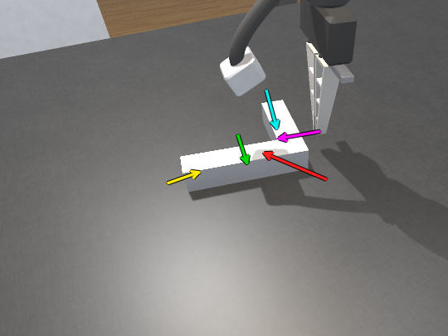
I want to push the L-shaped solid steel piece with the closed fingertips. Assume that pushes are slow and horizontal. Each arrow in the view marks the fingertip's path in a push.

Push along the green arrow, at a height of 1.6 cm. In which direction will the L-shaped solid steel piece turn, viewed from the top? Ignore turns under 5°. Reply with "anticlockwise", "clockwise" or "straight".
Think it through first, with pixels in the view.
The push goes from (237, 135) to (246, 163).
In the view, it goes mostly down.
The center of mass is at (260, 149).
The push's line passes left of the center of mass.
Pushing down, left of the center of mass, turns it counterclockwise.
Answer: anticlockwise
